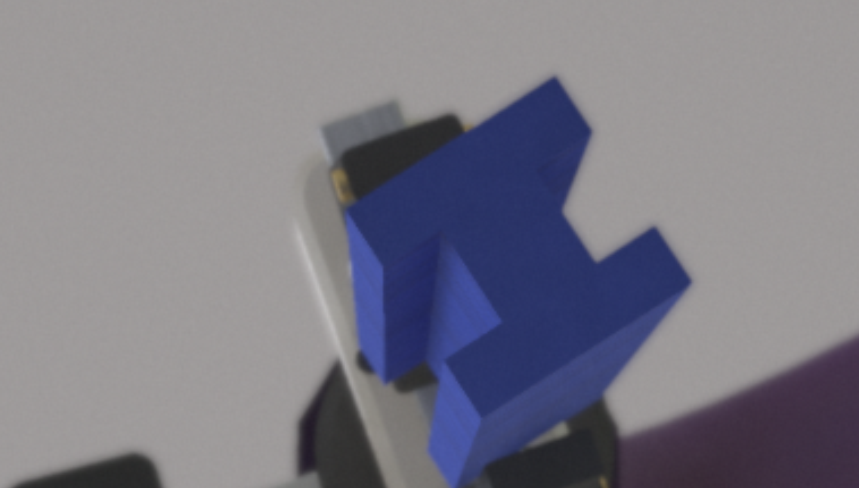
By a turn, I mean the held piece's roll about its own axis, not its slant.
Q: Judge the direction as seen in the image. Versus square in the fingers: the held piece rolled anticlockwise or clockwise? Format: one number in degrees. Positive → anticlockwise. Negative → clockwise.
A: 13
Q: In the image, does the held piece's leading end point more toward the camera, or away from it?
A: Toward
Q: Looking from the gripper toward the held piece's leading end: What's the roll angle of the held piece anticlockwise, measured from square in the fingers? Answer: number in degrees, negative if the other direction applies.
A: -13
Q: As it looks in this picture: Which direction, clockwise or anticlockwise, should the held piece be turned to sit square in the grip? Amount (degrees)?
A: Clockwise, 13°
